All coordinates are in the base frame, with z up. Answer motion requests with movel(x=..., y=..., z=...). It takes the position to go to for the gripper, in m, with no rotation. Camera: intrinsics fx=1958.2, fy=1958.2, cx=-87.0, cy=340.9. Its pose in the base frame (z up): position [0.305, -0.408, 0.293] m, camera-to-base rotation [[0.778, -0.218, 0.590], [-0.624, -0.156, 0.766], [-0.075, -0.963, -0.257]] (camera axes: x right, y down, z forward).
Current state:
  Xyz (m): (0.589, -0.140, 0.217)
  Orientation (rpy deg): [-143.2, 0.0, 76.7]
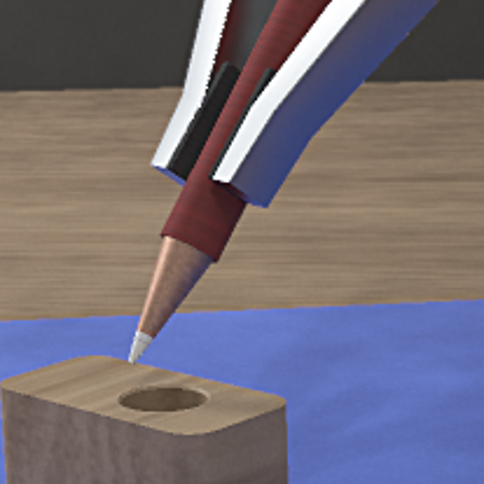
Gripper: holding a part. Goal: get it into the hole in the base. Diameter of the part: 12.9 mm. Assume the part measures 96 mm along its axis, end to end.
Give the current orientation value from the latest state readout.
[-143.2, 0.0, 76.7]
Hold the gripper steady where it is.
movel(x=0.589, y=-0.140, z=0.217)
